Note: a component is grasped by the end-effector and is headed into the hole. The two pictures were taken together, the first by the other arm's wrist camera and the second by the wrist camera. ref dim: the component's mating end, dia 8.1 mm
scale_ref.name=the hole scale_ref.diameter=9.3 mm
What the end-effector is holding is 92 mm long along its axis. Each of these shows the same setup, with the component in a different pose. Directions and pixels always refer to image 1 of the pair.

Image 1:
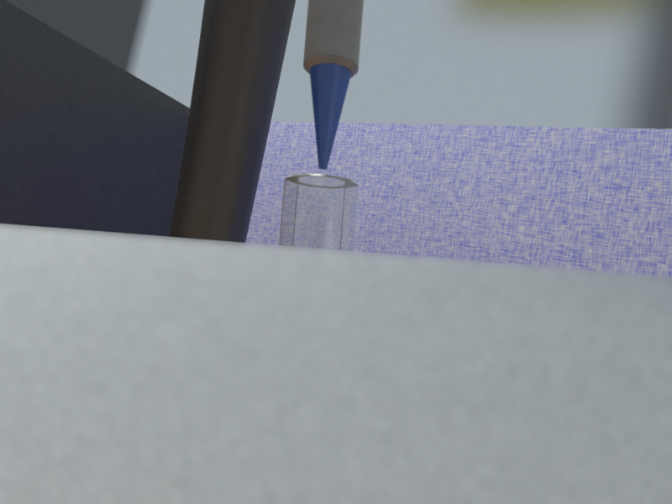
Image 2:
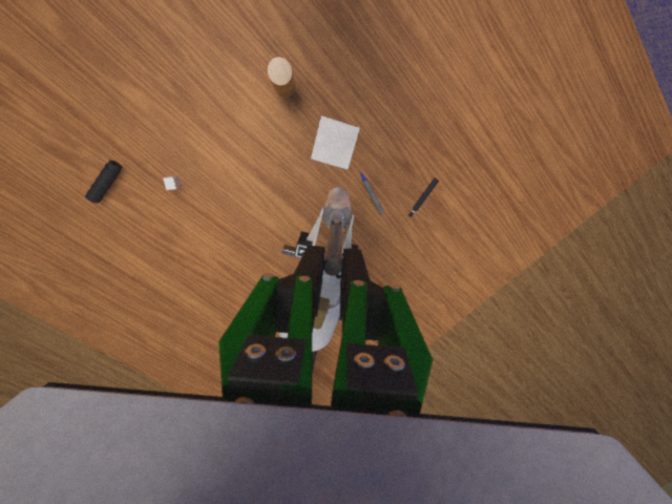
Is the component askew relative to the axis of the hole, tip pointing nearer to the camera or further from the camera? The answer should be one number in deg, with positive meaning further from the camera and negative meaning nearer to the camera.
0
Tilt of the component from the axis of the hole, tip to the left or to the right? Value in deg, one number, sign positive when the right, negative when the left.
0
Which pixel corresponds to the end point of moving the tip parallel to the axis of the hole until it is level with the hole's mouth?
(321, 181)
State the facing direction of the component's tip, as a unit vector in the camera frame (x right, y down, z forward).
[-0.08, 1.00, -0.03]

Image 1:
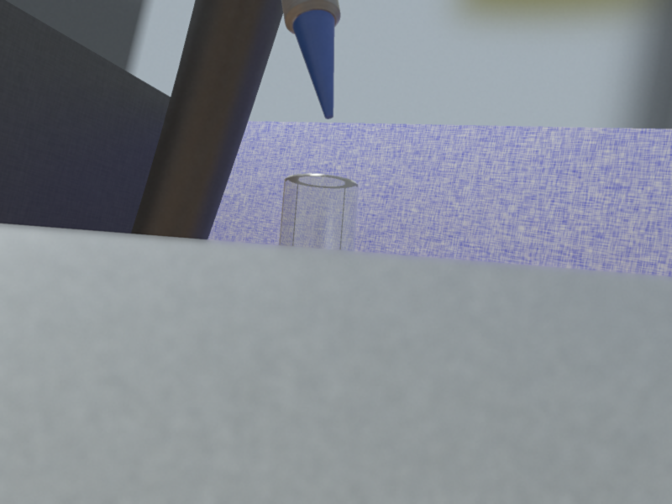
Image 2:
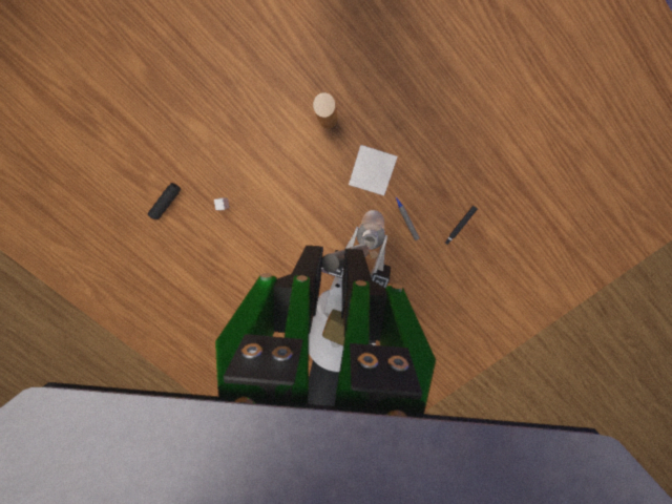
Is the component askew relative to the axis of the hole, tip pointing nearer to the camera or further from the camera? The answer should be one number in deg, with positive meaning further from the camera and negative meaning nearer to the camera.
-6
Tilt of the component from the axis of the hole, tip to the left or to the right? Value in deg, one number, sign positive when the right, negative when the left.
+13
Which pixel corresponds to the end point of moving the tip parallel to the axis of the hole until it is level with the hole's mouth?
(324, 178)
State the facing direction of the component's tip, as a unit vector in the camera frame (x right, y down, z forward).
[0.16, 0.98, -0.12]

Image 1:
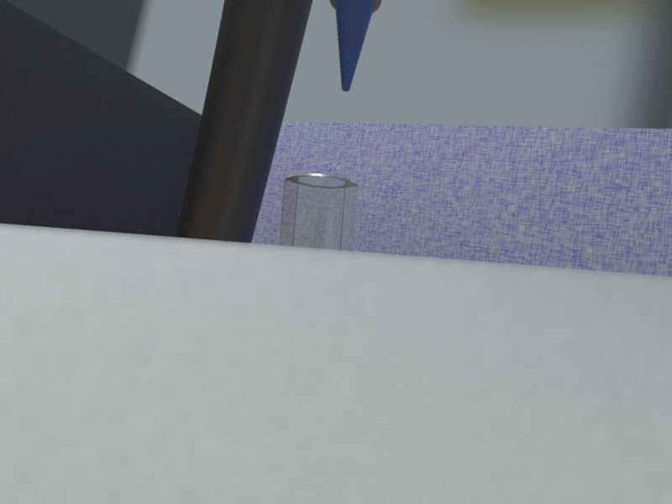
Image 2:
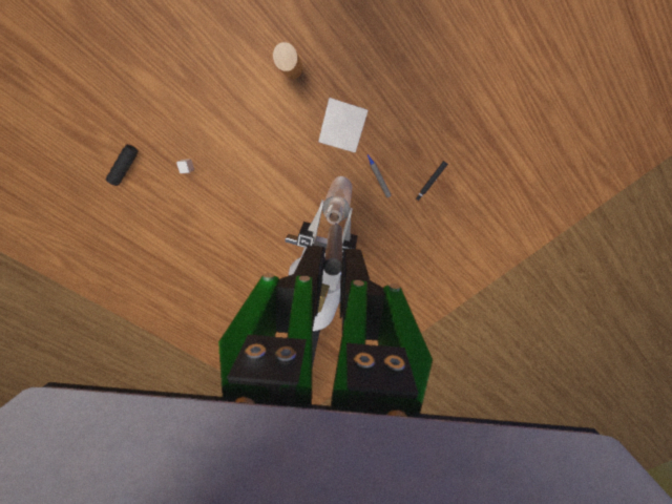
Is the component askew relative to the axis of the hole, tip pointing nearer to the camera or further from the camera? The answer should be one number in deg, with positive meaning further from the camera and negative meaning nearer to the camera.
-6
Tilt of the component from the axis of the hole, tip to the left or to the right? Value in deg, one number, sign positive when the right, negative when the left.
-2
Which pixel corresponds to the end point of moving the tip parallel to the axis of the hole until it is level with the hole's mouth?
(338, 184)
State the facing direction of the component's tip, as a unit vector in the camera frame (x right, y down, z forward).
[-0.10, 0.99, -0.14]

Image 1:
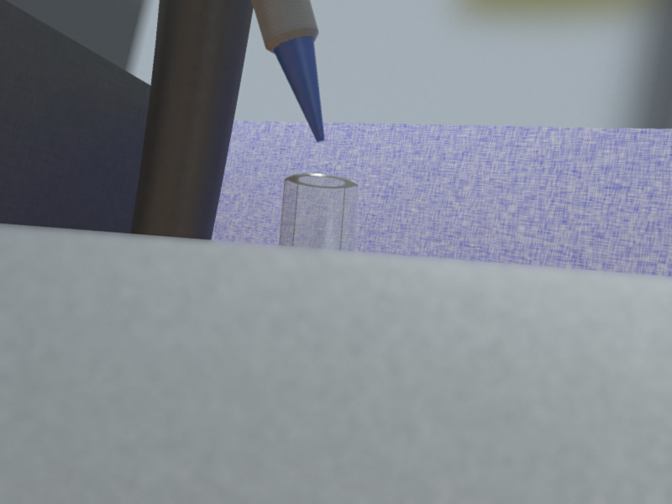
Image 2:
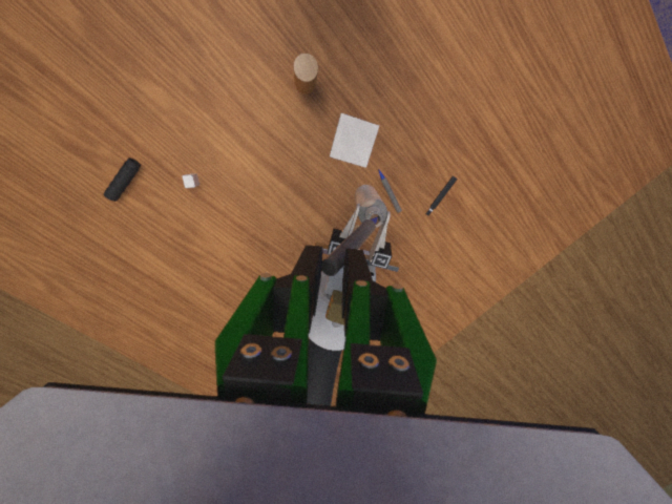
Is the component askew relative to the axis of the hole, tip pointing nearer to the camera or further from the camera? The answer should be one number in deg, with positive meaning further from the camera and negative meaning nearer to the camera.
+11
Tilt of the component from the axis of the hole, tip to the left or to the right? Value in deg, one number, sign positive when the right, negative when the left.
+21
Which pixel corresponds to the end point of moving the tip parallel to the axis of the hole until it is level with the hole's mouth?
(317, 184)
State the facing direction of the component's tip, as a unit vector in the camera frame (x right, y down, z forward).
[0.28, 0.95, 0.17]

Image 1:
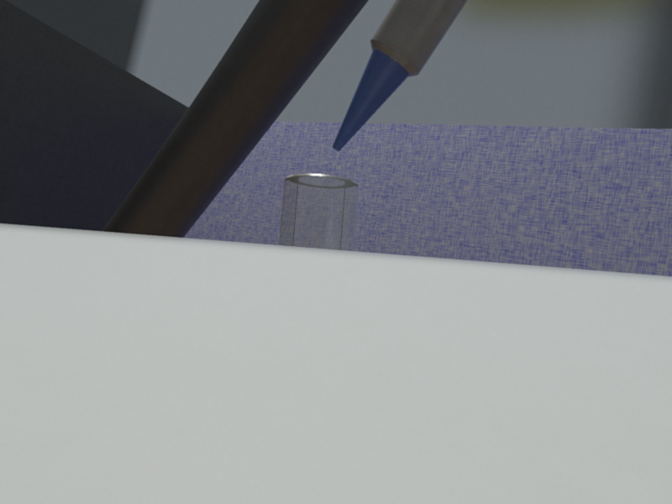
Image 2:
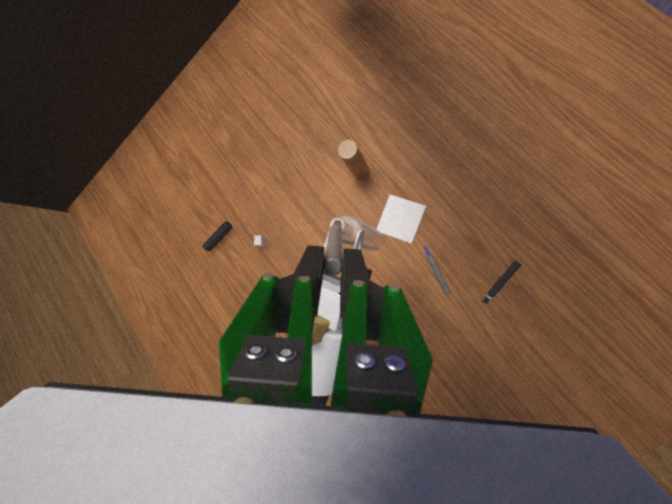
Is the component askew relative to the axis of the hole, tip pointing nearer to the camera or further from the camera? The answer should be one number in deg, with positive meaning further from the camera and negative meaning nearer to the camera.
+19
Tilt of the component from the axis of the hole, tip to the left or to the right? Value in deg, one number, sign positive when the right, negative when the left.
-29
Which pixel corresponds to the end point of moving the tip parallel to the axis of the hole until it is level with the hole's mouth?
(332, 183)
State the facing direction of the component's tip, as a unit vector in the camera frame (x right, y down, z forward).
[-0.55, 0.80, 0.24]

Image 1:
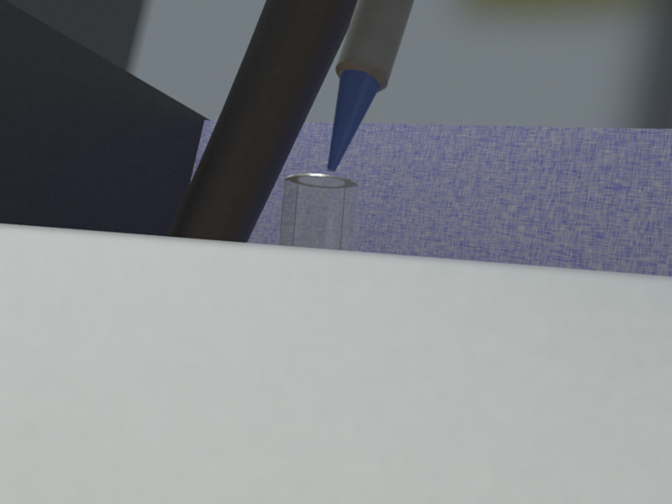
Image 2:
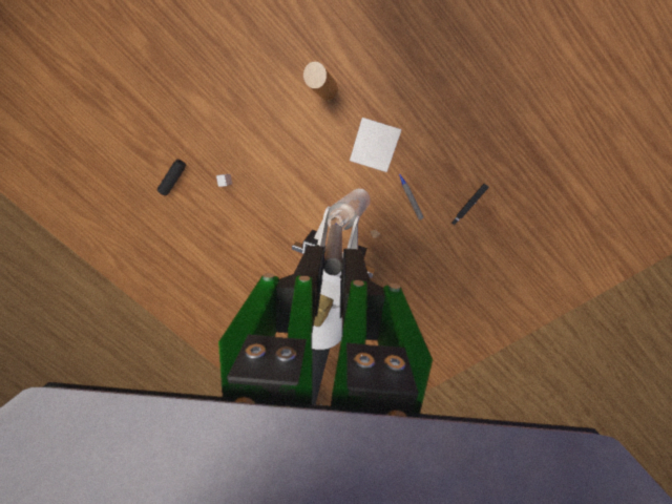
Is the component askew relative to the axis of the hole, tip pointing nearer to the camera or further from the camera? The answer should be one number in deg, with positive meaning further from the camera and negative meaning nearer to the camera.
-3
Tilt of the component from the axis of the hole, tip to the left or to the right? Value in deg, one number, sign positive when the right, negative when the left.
-13
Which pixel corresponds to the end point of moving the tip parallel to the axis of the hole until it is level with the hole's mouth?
(330, 182)
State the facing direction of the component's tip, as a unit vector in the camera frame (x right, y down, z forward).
[-0.30, 0.95, -0.09]
